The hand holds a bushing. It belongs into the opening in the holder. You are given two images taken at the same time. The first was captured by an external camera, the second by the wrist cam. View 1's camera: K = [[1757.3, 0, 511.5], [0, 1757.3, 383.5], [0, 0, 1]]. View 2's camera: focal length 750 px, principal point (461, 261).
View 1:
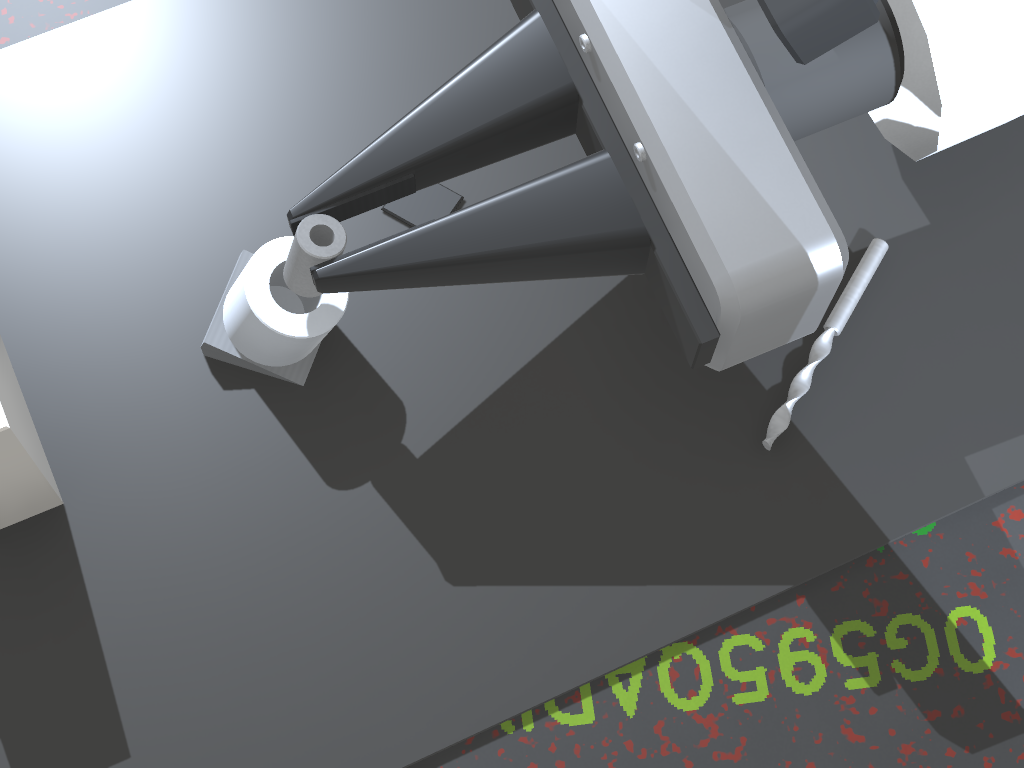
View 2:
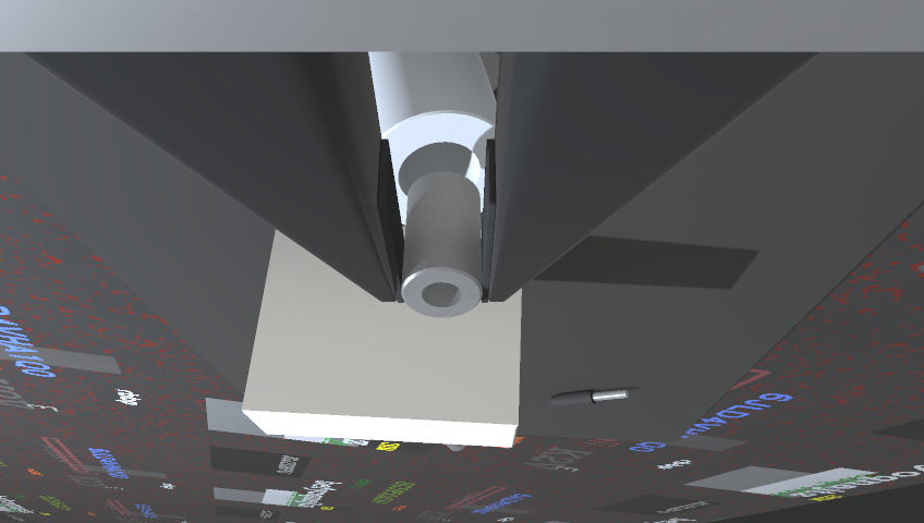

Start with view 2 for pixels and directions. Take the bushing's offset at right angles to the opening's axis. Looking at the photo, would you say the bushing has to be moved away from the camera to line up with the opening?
Yes
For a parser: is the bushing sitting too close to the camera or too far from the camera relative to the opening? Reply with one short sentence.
It is too close to the camera.
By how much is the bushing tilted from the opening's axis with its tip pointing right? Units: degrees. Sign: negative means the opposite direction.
10
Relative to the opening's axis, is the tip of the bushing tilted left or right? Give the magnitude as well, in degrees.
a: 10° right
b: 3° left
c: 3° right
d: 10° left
a
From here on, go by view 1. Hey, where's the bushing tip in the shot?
(307, 275)
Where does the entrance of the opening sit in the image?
(297, 286)
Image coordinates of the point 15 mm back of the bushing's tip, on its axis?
(317, 249)
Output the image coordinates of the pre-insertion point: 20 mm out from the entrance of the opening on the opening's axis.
(315, 263)
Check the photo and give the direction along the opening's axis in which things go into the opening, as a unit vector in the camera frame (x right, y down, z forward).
[-0.35, 0.25, 0.90]
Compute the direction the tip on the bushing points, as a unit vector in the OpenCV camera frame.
[-0.27, 0.41, 0.87]
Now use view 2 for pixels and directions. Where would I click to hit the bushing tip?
(443, 198)
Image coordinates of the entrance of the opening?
(439, 174)
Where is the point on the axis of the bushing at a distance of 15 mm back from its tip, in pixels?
(442, 260)
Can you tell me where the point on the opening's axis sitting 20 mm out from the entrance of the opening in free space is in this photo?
(457, 250)
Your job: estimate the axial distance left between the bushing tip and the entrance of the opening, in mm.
7.8
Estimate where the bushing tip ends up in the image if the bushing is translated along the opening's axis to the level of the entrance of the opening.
(437, 170)
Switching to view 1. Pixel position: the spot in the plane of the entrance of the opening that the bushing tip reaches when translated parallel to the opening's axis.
(300, 284)
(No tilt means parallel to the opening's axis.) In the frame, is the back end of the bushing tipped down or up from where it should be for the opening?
up
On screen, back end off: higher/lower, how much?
Higher, 9°
